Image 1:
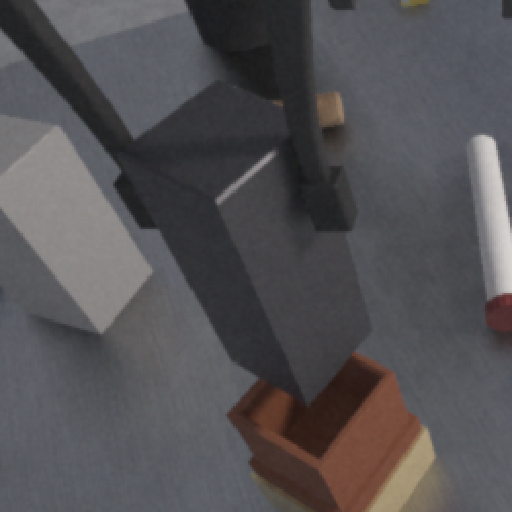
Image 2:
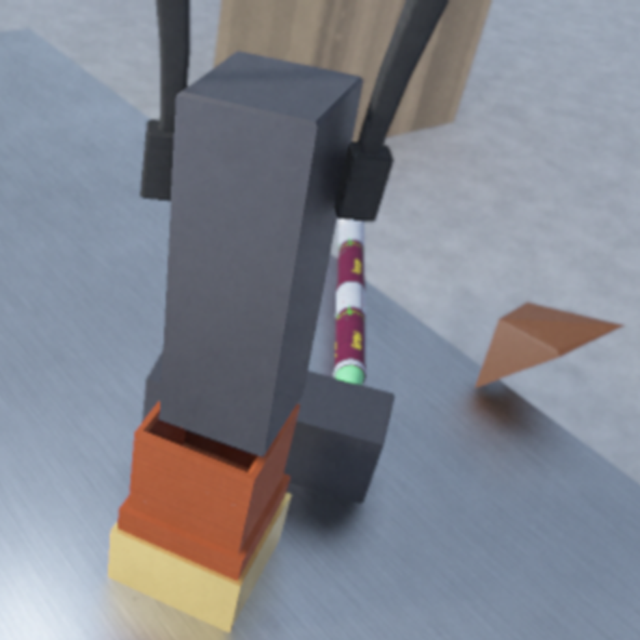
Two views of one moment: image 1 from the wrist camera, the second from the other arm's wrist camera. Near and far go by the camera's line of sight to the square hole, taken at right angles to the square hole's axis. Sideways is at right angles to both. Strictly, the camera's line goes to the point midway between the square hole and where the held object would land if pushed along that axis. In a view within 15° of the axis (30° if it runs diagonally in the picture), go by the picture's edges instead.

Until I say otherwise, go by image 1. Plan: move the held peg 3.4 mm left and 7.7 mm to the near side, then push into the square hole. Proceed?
No. Tilt the held peg's top 2.2° to the far side, pivoting on its tip. Then make that move, and push it straight in.
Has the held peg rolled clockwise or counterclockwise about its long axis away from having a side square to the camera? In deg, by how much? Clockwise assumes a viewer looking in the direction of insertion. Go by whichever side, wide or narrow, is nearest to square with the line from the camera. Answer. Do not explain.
Counterclockwise, 31.2°
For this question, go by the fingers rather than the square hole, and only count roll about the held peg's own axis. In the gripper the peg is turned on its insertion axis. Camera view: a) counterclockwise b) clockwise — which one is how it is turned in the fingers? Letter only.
b
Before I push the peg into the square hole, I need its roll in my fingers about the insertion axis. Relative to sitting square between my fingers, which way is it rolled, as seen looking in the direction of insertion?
Clockwise
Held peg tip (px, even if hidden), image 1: (303, 346)
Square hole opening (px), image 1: (311, 392)
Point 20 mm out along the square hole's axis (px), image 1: (292, 354)
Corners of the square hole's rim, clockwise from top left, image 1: (306, 335), (381, 374), (317, 457), (239, 411)
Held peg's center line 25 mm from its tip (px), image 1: (282, 295)
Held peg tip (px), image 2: (232, 408)
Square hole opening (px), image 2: (219, 418)
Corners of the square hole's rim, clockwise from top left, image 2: (193, 371), (288, 406), (248, 470), (147, 429)
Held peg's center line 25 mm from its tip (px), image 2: (243, 325)
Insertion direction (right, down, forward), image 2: [-0.08, 0.72, 0.69]
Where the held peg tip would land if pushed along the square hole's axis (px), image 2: (227, 439)
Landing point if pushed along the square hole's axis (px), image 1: (313, 367)
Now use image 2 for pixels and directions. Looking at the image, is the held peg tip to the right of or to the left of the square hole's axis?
Right
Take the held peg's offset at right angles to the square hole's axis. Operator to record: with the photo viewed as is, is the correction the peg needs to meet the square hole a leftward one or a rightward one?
Leftward
